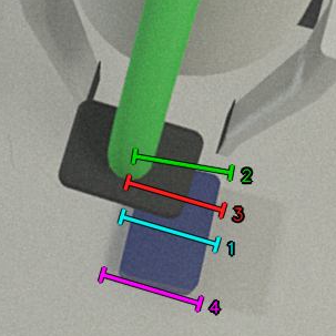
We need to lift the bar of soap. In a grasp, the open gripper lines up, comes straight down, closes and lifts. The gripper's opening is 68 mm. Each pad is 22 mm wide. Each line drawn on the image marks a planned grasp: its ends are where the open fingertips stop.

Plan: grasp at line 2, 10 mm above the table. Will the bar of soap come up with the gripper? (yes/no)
no
